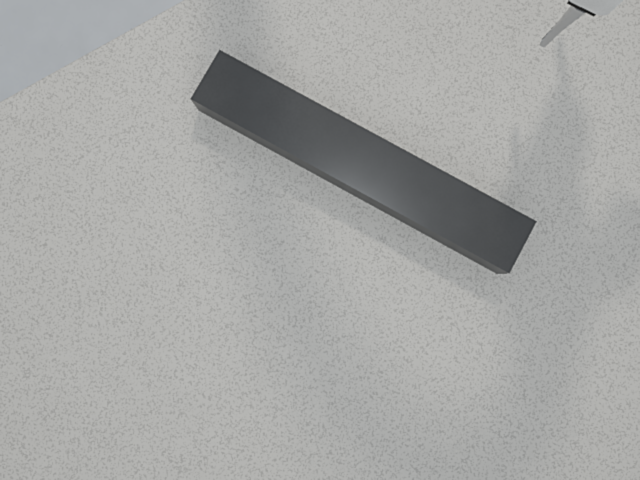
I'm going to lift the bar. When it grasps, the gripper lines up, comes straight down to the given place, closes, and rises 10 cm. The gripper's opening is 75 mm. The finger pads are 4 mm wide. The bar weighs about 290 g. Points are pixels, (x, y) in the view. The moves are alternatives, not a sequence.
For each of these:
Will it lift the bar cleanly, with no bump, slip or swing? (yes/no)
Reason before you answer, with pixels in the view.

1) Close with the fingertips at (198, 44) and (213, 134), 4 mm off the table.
Way in: clear.
The fingers overlap it by 23 mm from their tips.
They meet a corner or a slope.
That's too steep for friction to hold.
Answer: no

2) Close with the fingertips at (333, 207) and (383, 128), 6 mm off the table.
Way in: clear.
The fingers overlap it by 21 mm from their tips.
Width at the pads: 43 mm
Once gripped, the pads press on it head-on.
Weight: about 290 g
Center of mass: (360, 163), 1 mm horizontally from the middle of where it's gripped
The pads can hold that.
Answer: yes
